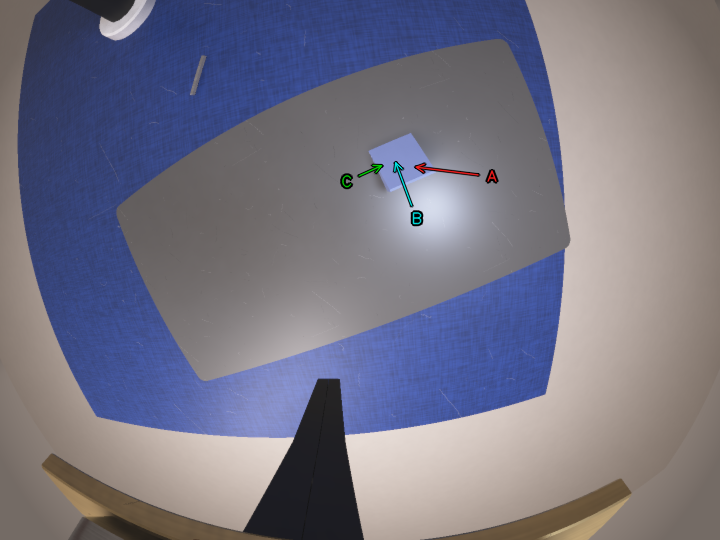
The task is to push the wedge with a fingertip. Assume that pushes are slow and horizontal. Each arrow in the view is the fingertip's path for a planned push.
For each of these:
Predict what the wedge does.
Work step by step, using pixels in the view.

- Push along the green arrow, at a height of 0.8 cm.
Center of mass: [403, 166]
Path: [358, 175] to [381, 165]
Looking along the push, its line passes 0.9 cm left of the center of mass.
Pushing on the left turns it clockwise.
Answer: It slides, and turns clockwise by about 10° (seen from above).
